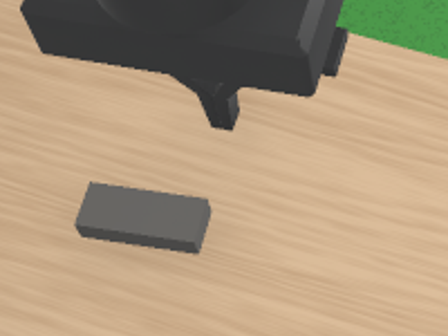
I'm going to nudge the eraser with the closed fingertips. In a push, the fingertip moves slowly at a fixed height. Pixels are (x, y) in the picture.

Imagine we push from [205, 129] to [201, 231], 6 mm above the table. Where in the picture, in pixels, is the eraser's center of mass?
[144, 217]

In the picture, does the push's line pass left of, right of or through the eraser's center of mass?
Right of it

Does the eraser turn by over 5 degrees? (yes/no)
yes
